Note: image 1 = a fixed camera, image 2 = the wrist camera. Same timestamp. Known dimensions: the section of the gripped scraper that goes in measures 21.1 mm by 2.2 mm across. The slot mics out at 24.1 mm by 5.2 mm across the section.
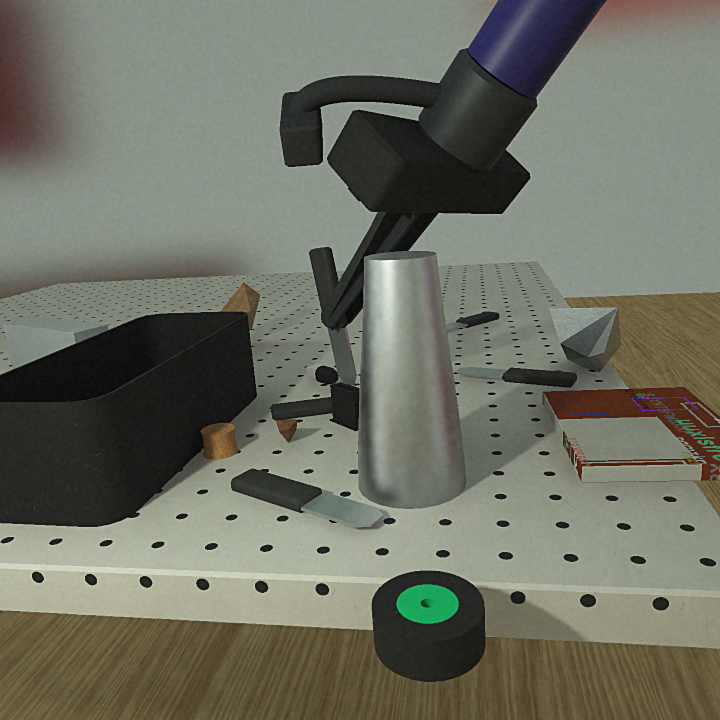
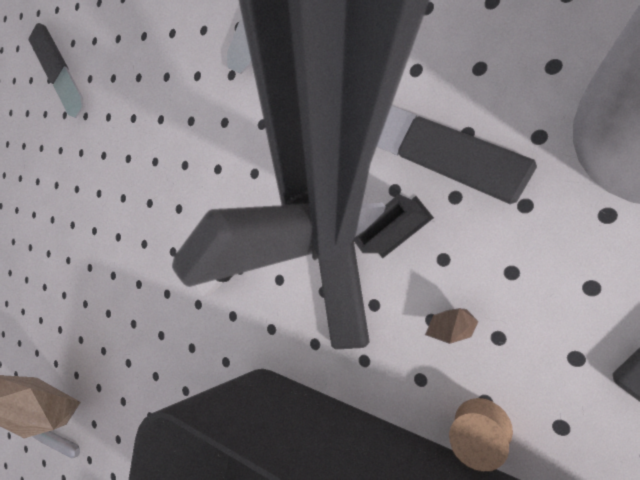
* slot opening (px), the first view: [346, 387]
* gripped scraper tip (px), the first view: [349, 384]
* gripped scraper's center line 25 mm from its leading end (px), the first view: [342, 353]
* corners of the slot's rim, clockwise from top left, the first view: [335, 385], [340, 383], [359, 389], [353, 391]
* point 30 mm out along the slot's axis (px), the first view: [344, 349]
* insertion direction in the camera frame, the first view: [0.07, 0.96, 0.27]
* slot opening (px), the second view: [380, 224]
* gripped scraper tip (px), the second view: [373, 219]
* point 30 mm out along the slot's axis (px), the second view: [353, 219]
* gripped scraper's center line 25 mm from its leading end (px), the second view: [350, 224]
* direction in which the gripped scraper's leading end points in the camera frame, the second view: [0.49, -0.12, 0.86]
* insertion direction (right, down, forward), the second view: [0.47, 0.01, 0.88]
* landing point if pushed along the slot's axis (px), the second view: [375, 220]
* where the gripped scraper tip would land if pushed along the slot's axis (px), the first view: [349, 386]
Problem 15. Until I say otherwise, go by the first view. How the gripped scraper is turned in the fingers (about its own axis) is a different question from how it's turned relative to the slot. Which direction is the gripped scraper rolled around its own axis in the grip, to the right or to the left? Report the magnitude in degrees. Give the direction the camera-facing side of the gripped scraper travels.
8.4° left
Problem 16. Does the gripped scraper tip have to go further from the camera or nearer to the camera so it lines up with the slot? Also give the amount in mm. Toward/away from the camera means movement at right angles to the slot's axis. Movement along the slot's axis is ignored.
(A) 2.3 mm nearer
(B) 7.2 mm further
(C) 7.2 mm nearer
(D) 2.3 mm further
A
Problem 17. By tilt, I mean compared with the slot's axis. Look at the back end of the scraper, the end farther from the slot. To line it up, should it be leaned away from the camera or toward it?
Toward it
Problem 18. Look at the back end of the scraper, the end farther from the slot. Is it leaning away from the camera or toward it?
Away
